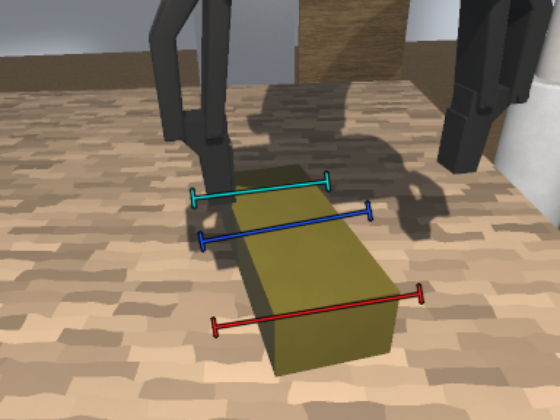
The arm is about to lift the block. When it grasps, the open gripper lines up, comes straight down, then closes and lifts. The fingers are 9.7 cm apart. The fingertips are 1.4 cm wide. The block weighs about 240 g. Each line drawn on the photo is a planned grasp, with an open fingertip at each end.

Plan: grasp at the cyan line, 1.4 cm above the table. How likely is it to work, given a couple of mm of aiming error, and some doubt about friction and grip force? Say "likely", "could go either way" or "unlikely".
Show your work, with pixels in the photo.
Open fingertips: (193, 198) and (327, 181)
Way in: clear.
Between the pads: nothing. They close 0.5 cm to the side of it.
Answer: unlikely
